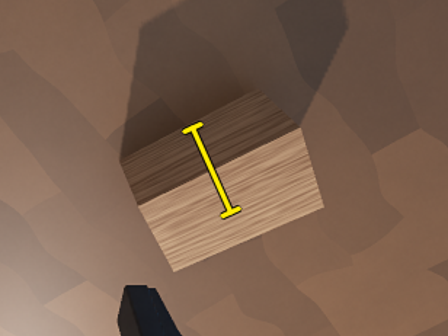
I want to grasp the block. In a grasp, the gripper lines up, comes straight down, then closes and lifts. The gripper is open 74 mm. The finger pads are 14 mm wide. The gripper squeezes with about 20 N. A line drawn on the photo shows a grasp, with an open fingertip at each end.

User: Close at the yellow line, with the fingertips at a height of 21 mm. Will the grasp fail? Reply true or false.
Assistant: false
